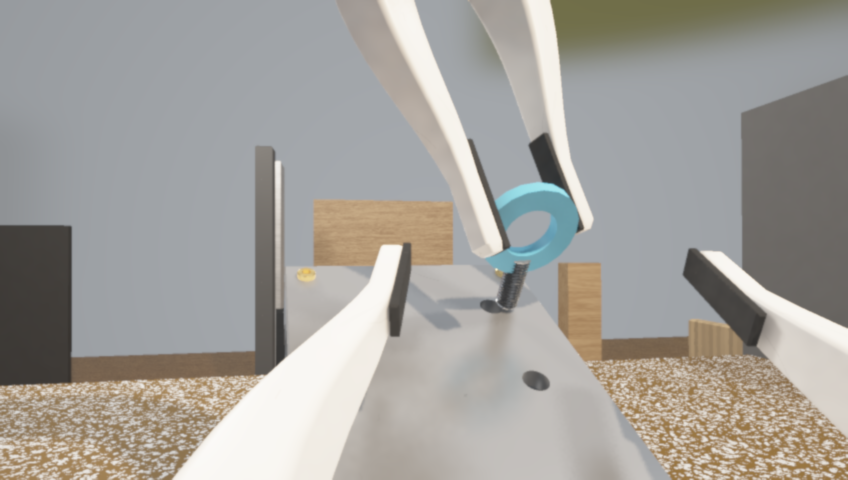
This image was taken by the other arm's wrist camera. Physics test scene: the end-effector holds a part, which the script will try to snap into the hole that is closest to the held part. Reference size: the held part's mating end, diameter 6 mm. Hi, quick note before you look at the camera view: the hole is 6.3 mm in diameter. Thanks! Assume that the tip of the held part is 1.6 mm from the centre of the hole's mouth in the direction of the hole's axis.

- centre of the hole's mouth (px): (491, 306)
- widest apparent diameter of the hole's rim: 24 px
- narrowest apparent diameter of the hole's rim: 13 px
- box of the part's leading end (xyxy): [495, 295, 517, 310]
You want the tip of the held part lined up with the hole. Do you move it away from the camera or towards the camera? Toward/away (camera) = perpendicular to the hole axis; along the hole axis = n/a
towards
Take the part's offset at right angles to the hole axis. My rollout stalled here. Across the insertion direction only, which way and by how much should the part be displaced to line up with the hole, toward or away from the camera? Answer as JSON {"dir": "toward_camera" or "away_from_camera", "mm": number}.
{"dir": "toward_camera", "mm": 1}
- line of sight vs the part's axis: 49°
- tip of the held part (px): (506, 302)
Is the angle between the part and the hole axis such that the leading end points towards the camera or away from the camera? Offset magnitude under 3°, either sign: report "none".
away
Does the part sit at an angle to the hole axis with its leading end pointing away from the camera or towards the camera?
away
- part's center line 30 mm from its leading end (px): (533, 208)
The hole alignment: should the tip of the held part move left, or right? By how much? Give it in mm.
left, 4 mm
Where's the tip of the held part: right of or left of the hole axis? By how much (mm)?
right, 4 mm
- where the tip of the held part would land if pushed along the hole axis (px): (505, 307)
